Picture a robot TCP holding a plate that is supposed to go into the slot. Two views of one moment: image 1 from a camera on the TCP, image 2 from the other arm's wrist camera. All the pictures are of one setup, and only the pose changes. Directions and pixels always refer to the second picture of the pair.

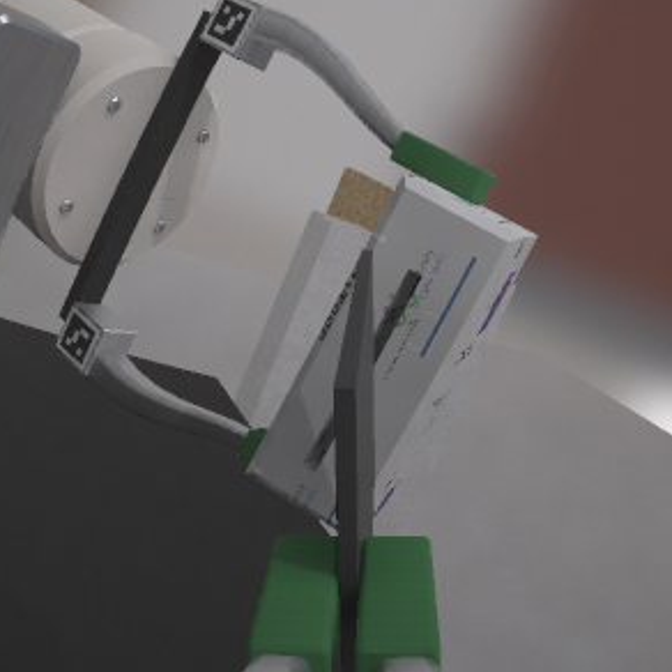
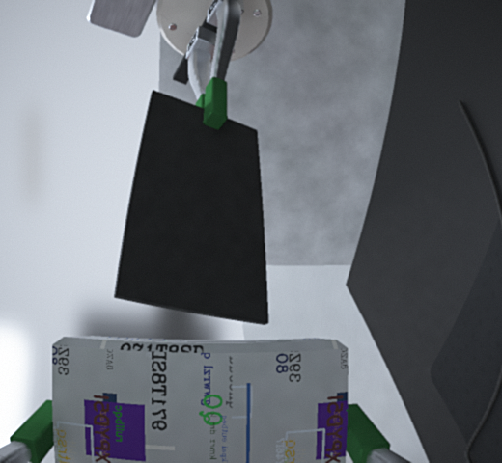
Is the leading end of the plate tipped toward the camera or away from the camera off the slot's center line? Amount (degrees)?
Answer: Toward, 16 degrees
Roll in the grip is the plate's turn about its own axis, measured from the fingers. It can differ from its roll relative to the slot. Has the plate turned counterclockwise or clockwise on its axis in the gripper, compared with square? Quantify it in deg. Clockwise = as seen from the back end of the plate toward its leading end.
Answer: 0 degrees
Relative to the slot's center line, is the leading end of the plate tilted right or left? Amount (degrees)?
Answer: Left, 1 degree
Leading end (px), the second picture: (197, 313)
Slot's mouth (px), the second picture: (211, 341)
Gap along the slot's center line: 9 mm

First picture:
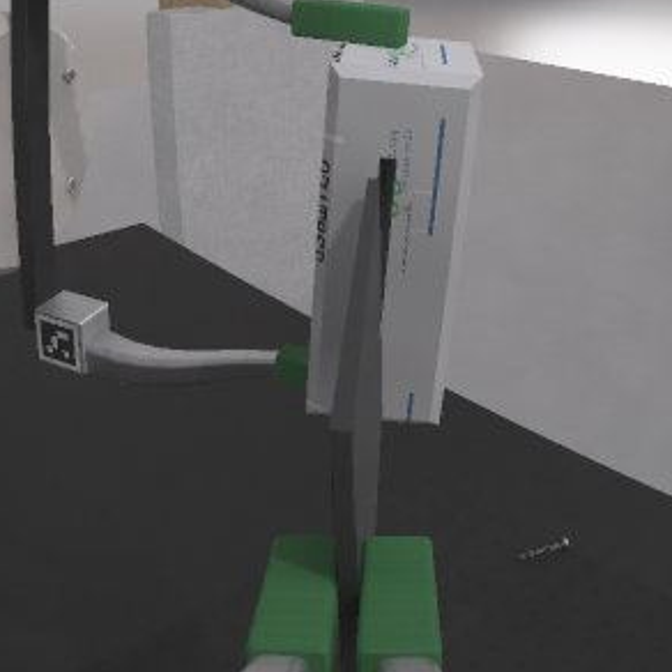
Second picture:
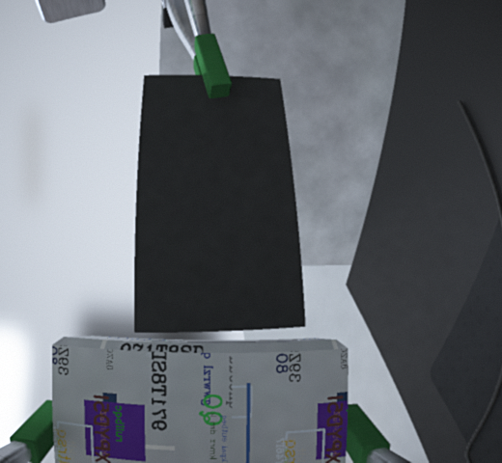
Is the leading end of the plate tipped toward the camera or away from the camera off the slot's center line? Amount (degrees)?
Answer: 0 degrees
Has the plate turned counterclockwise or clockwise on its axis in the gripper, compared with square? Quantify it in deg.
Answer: 0 degrees
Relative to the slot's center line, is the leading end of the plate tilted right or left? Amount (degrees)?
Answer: Right, 2 degrees
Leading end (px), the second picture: (221, 331)
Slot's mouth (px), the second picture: (211, 341)
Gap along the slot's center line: 3 mm

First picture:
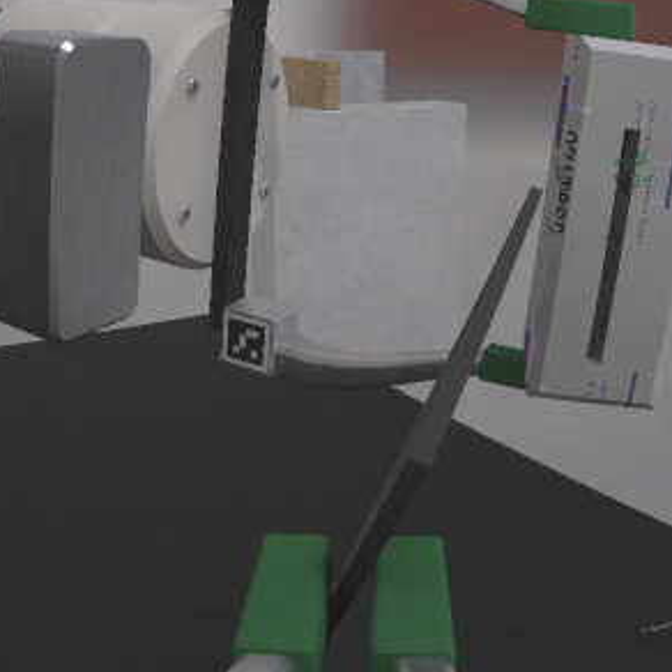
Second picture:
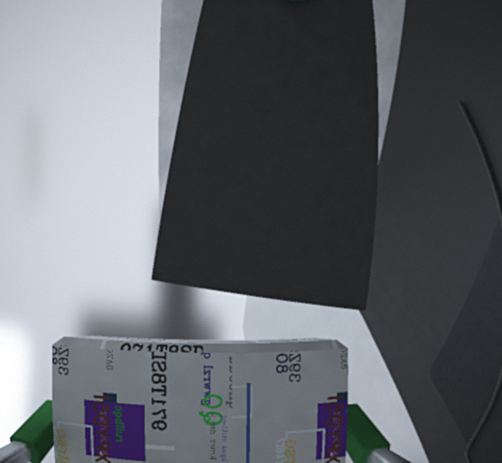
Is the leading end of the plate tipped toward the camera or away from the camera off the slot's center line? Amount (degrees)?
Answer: Away, 8 degrees
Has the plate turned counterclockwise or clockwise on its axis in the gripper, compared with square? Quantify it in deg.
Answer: Clockwise, 22 degrees
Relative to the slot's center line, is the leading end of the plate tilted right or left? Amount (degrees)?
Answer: Left, 8 degrees
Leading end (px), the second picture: (252, 296)
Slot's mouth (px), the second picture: (211, 341)
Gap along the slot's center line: 11 mm

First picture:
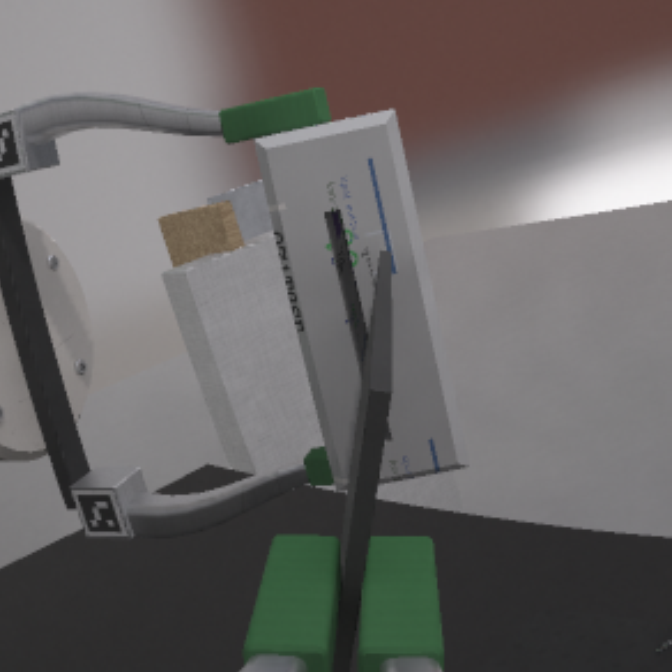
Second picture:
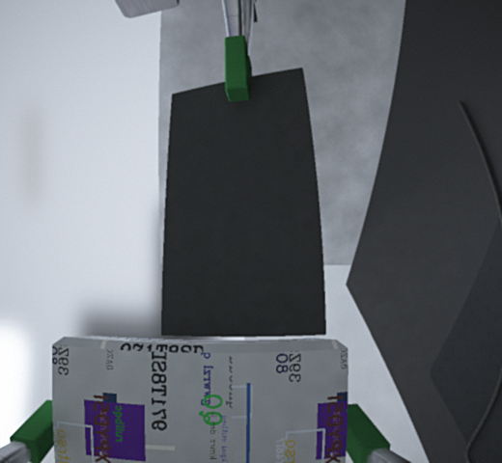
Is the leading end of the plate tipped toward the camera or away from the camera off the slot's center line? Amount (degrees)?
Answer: 0 degrees
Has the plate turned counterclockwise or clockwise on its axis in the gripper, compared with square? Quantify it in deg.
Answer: Clockwise, 8 degrees
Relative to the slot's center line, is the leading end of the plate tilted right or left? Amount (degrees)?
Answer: 0 degrees
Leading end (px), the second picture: (239, 336)
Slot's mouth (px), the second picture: (211, 341)
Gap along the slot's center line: 1 mm
